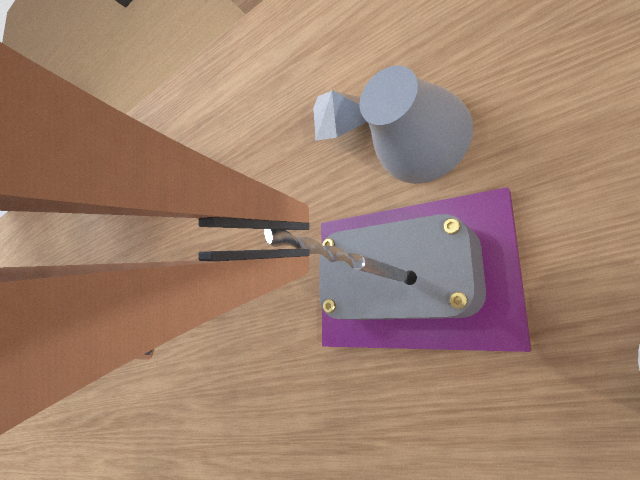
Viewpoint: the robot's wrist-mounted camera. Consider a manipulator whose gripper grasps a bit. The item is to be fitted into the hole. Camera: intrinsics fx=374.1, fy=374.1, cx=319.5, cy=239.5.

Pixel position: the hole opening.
(409,277)

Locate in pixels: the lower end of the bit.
(401,275)

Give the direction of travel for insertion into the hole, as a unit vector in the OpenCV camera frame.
[0.56, 0.19, 0.81]

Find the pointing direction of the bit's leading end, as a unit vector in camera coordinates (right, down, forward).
[0.59, 0.20, 0.78]

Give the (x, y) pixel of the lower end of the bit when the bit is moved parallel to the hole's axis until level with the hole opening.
(408,277)

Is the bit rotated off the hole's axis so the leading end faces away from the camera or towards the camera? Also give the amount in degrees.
2 degrees towards

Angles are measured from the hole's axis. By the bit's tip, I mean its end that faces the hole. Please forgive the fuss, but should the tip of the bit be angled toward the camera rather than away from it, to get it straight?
No

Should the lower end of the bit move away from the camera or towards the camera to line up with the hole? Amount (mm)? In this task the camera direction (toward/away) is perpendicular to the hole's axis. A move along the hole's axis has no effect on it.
0.5 mm towards
